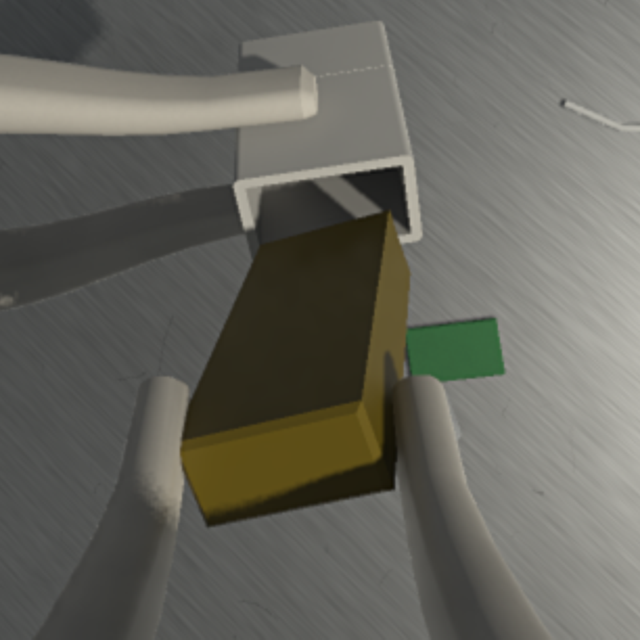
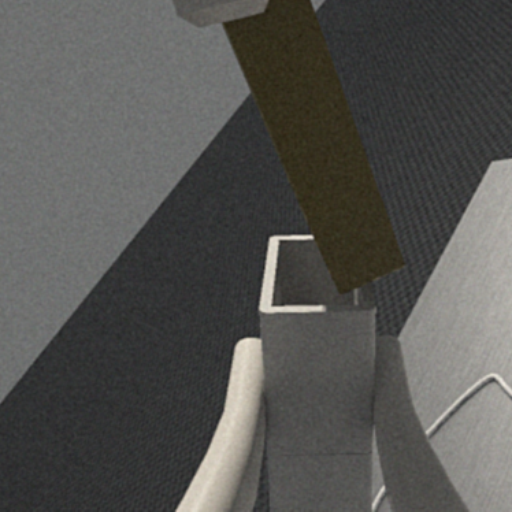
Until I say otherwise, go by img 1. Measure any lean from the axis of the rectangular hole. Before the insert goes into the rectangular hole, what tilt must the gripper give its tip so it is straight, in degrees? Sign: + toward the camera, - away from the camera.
+19°
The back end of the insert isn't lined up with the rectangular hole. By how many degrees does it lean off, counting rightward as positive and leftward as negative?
-8°
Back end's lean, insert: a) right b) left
b
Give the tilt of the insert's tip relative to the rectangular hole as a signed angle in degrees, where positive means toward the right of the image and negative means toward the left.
+8°
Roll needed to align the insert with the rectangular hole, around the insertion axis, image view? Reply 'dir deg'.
cw 11
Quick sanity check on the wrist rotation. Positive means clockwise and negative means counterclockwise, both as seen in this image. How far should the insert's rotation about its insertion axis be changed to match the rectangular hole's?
11°
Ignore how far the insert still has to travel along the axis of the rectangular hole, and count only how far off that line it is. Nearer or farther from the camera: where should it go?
nearer
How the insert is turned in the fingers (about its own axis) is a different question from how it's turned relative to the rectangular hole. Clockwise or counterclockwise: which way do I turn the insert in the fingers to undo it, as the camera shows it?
clockwise
